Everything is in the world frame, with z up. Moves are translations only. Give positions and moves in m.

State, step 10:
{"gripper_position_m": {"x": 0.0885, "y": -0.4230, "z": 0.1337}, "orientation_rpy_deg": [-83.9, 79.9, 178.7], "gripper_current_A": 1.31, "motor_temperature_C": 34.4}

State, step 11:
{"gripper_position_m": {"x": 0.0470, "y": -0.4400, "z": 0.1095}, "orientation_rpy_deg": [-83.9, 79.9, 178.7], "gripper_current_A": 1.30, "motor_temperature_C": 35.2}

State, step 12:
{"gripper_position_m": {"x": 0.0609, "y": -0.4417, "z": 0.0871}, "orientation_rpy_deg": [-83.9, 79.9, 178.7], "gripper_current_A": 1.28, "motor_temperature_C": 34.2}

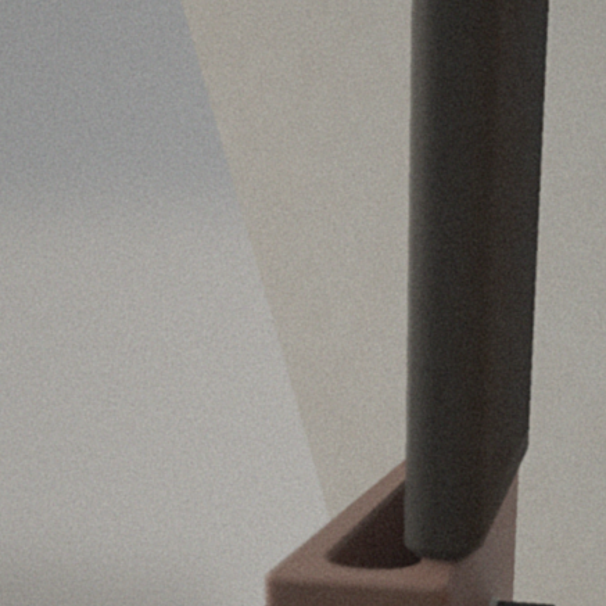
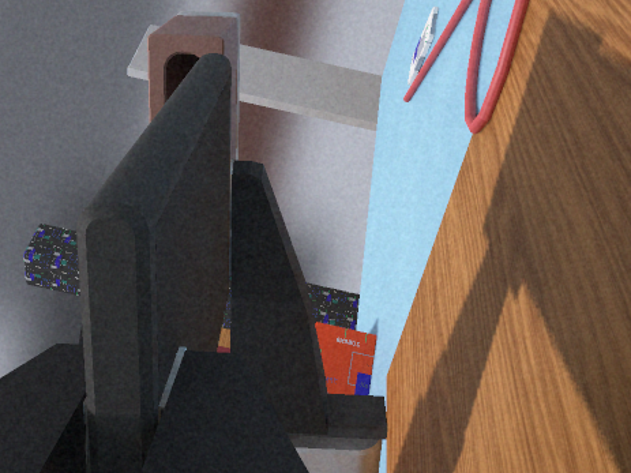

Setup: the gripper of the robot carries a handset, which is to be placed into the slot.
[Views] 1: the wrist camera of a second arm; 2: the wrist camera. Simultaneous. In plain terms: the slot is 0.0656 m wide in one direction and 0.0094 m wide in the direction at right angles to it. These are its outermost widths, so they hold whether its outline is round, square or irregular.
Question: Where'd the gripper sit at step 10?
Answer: {"x": 0.0885, "y": -0.4230, "z": 0.1337}
